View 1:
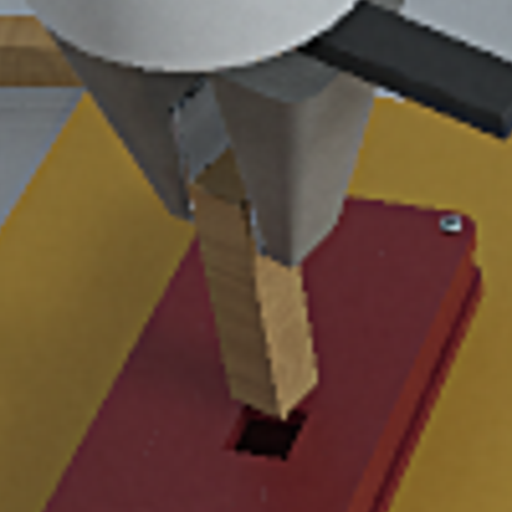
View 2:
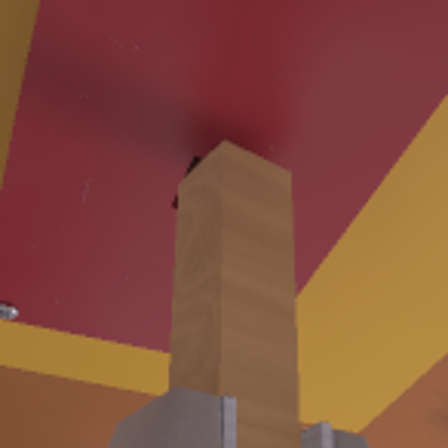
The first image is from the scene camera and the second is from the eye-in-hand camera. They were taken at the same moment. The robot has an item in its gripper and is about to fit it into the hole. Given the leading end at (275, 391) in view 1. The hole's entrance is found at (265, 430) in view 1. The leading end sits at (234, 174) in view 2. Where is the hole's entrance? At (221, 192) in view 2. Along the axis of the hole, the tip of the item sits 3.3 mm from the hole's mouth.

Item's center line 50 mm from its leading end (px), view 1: (241, 212)
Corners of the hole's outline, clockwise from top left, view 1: (245, 402), (309, 412), (286, 460), (221, 449)
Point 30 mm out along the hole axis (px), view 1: (240, 326)
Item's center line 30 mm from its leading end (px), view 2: (233, 333)
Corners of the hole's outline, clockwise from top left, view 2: (194, 155), (275, 176), (246, 225), (170, 207)
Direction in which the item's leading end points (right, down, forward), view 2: [0.00, -0.89, 0.45]
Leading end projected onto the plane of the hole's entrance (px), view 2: (235, 160)
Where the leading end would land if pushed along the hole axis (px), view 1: (277, 402)
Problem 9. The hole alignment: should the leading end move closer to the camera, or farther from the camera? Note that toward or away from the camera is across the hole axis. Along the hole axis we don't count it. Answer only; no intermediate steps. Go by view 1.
Closer
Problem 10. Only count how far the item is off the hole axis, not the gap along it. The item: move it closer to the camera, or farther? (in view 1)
Closer
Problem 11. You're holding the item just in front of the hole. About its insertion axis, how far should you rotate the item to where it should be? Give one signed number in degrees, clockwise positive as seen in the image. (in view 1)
-16.2°
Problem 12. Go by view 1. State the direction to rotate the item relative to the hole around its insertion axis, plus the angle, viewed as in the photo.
counterclockwise, 16.2°
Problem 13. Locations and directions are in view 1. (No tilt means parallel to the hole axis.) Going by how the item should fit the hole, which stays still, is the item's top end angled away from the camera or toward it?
The top end is angled 1.7 degrees toward the camera.
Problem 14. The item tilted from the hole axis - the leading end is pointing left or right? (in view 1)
Left
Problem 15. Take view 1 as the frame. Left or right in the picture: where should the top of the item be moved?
Left
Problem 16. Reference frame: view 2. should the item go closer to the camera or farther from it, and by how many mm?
farther from the camera, 8.4 mm
